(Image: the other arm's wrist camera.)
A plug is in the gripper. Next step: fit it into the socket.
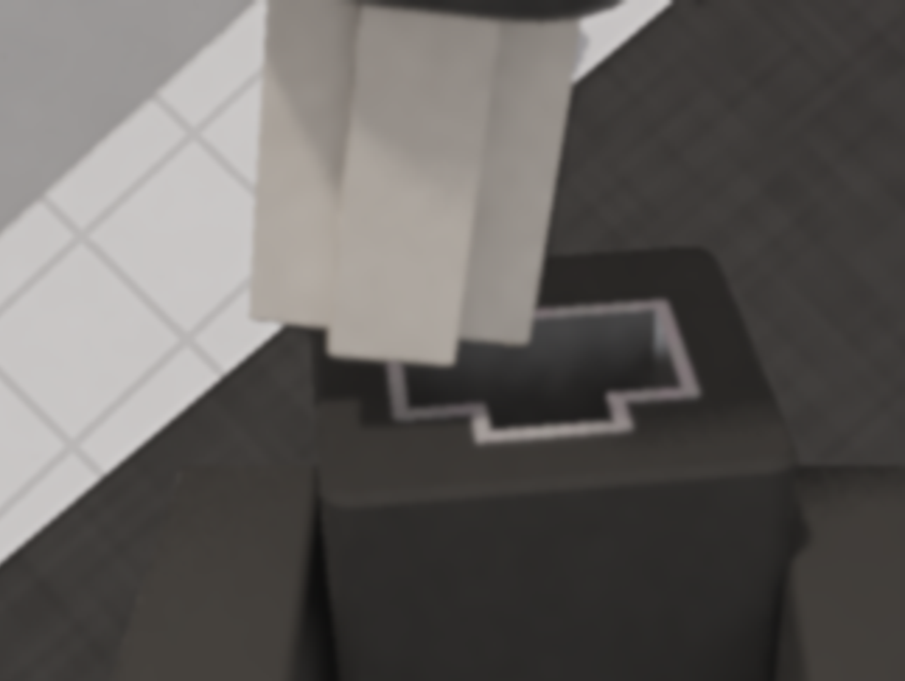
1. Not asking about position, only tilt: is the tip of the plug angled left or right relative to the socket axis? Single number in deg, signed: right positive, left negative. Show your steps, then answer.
Tip at (386, 296)
10 mm back along its center line: (411, 72)
If it were straight, that would be at (370, 70)
The difference has a component of 41.4 px right
At about 25.4 px/mm, that's 41.4 / 25.4 = 1.6 mm
Its tail end leans asin(1.6 / 10) = 9° that way, so its tip points left
Answer: -9
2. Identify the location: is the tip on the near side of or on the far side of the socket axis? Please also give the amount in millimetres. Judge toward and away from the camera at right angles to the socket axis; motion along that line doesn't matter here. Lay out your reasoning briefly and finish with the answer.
Tip at (386, 296), socket at (536, 358)
Gap along the axis ≈ 3.6 mm
Pushed straight in, it lands at (392, 368)
Its miss has a component of 4.9 px to the near side
Scale that way ≈ 11.89 px/mm
Offset = 4.9 / 11.89 = 0.4 mm
Answer: near side, 0.4 mm
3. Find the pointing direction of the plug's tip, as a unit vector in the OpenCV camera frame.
[-0.15, 0.76, 0.63]
